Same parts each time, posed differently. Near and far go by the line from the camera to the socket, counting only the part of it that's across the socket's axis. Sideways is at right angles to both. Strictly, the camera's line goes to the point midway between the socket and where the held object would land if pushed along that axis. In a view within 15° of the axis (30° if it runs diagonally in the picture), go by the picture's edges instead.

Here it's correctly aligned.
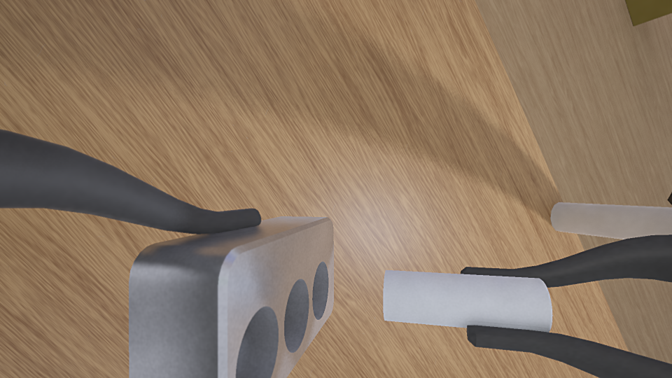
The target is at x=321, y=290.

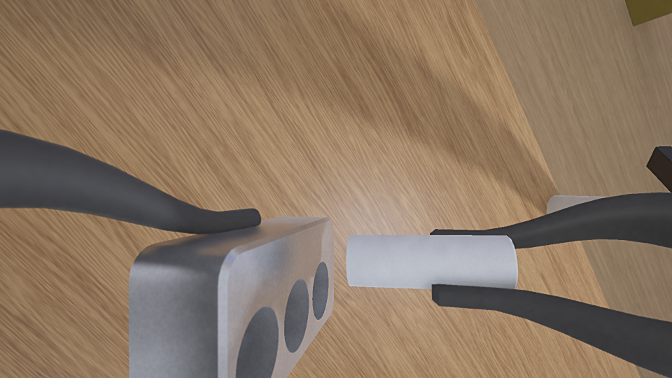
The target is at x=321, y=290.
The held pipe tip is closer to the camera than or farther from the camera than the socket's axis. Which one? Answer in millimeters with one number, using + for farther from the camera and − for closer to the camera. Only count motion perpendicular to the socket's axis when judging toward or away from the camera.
-11.0
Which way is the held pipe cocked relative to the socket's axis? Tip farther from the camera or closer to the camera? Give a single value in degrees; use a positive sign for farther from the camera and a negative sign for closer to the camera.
-1

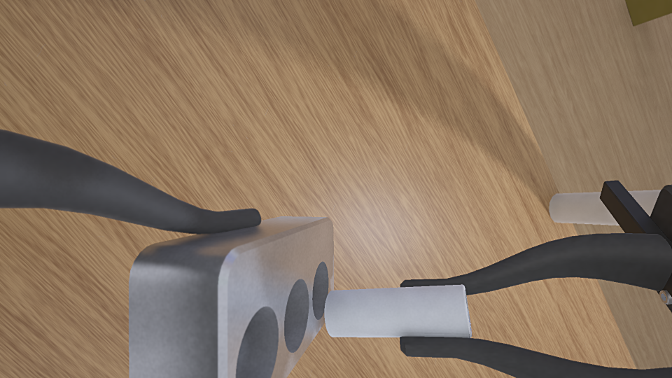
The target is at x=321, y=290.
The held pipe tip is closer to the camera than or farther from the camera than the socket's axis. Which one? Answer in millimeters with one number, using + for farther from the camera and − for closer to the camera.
11.2
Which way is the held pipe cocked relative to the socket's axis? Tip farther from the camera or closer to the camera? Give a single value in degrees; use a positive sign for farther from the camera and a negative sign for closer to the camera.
9

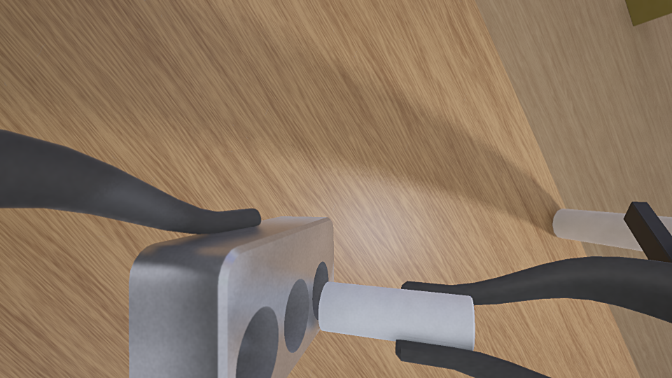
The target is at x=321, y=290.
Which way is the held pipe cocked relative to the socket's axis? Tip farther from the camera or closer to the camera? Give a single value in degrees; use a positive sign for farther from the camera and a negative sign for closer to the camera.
2

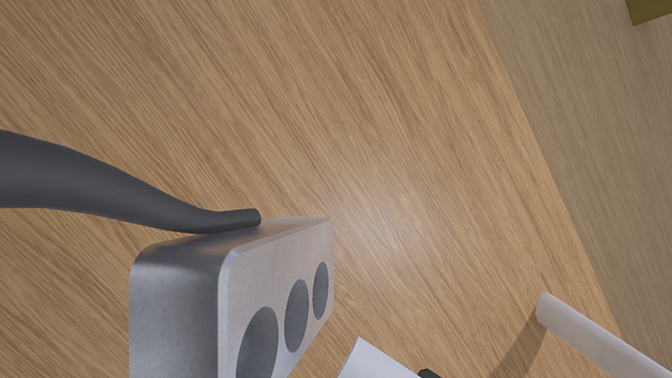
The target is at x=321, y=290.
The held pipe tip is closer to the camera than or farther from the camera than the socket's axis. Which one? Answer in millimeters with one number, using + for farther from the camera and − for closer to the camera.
11.4

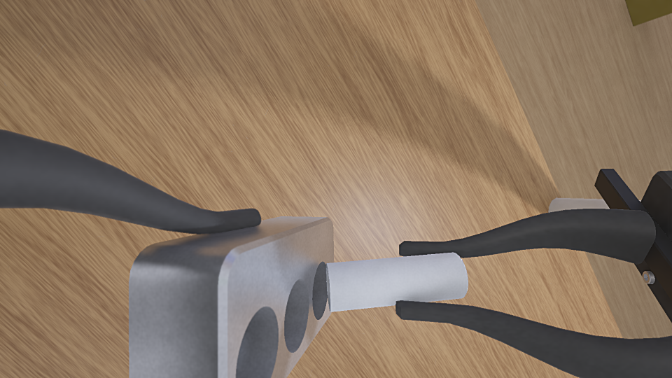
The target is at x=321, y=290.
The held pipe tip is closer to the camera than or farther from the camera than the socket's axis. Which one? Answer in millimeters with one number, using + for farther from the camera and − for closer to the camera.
-2.1
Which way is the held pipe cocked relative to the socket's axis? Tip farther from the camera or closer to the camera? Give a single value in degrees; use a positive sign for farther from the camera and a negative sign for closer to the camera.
-19

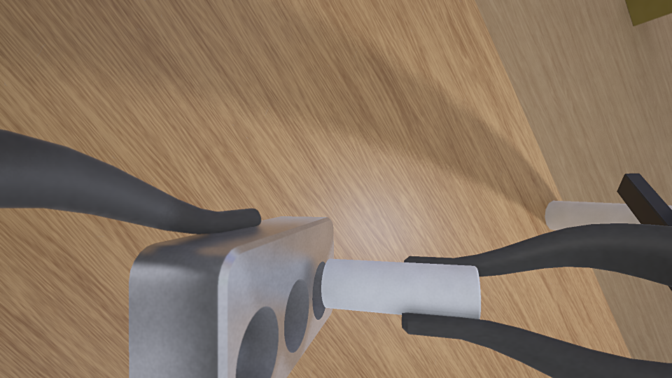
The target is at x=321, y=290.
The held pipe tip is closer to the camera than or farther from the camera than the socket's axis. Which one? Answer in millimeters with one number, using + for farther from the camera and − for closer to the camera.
-3.8
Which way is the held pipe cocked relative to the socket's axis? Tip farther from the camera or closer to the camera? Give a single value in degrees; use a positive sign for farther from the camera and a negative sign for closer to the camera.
2

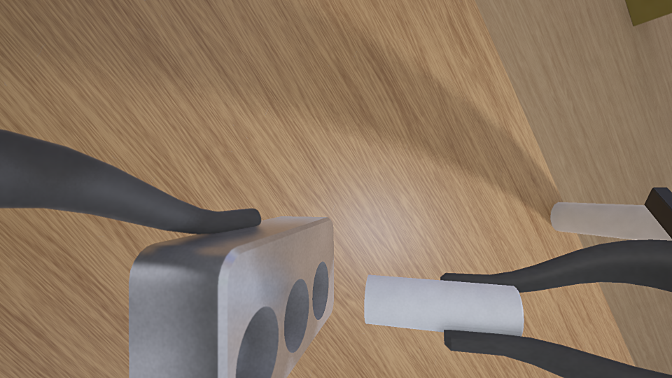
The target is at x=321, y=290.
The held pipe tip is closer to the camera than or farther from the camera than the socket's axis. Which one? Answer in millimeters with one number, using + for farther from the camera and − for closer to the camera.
3.5
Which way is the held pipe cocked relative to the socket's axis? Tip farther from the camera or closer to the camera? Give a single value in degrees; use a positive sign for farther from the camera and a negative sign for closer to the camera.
-1
